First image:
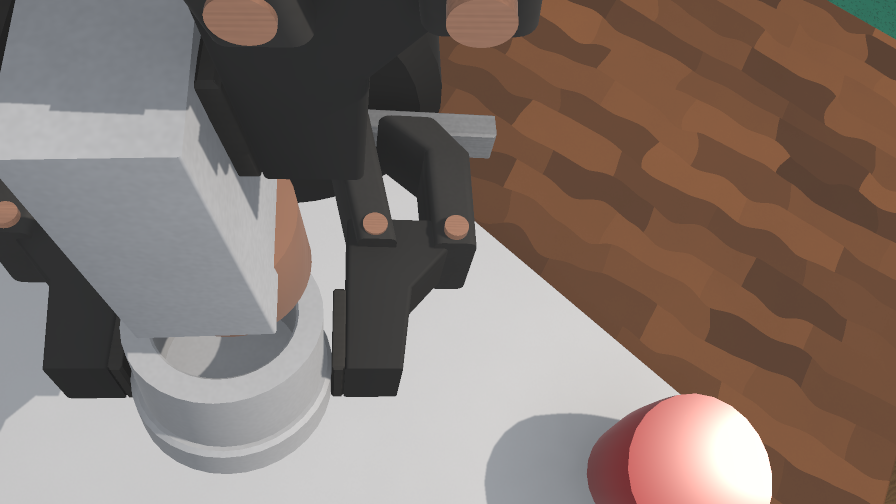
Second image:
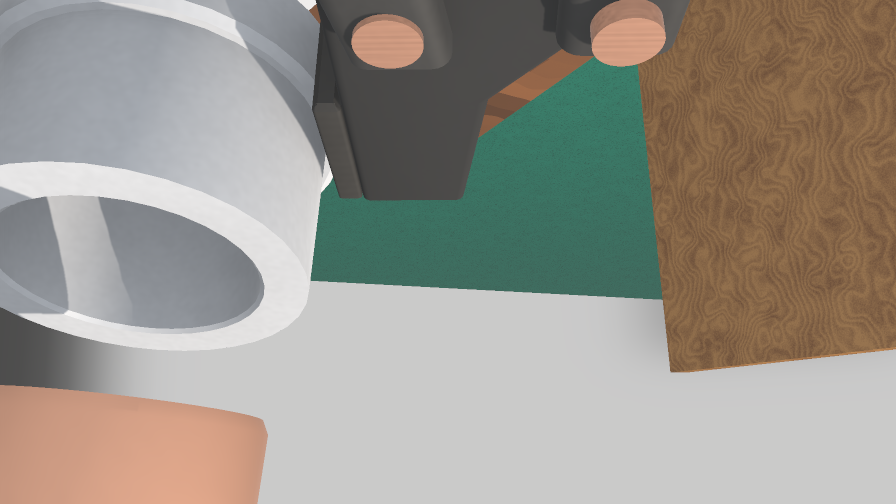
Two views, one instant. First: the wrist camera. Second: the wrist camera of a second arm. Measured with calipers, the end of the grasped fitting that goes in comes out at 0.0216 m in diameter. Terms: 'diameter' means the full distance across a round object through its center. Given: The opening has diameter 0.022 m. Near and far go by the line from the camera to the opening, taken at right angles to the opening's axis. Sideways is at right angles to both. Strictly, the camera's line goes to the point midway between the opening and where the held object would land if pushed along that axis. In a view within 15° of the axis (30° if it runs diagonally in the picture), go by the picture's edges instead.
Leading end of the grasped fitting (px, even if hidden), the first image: [236, 266]
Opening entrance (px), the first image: [224, 313]
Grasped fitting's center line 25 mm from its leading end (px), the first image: [193, 186]
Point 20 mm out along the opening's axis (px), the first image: [209, 233]
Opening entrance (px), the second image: [128, 275]
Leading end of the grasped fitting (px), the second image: [127, 406]
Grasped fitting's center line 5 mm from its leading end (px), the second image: [112, 474]
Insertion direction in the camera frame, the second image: [0.01, -0.84, 0.54]
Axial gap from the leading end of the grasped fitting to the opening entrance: 11.9 mm
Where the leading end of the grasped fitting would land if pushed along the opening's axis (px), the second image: [160, 272]
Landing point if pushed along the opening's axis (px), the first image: [243, 311]
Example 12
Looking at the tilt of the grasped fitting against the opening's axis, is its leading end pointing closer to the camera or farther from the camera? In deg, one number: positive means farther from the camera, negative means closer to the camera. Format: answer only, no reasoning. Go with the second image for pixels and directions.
-15
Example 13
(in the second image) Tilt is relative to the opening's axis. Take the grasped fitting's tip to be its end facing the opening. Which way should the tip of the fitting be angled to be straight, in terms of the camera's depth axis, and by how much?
Away from the camera, 15°
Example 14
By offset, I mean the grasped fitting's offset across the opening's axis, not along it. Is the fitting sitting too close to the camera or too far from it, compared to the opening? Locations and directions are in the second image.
Too close
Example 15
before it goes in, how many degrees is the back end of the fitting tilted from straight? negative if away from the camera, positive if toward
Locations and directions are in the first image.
+13°
